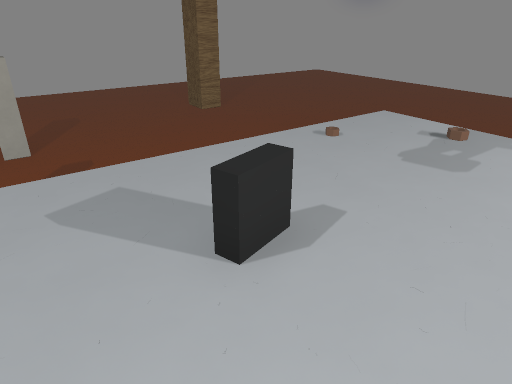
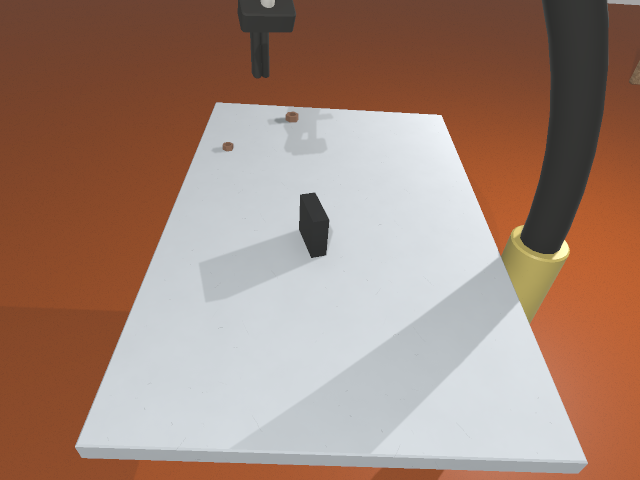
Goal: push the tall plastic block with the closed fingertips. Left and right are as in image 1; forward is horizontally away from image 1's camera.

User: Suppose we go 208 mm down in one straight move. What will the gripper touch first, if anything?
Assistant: Nothing
